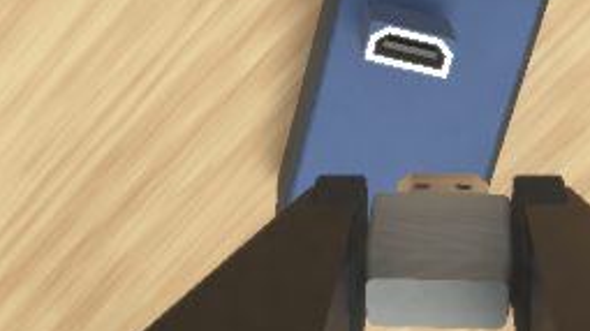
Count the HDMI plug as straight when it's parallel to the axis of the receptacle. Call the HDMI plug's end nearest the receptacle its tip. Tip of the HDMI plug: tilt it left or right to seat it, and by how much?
Left by 9°
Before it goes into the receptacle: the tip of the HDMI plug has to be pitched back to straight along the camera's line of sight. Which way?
Away from the lens
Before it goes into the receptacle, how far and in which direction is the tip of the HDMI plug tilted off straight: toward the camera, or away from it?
4° toward the camera
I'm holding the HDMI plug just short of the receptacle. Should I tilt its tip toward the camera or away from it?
Away from the camera.
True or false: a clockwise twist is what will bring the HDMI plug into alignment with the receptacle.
True
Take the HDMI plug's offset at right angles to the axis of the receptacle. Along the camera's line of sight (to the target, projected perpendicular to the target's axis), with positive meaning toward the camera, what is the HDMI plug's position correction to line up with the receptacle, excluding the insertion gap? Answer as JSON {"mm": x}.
{"mm": 3.8}
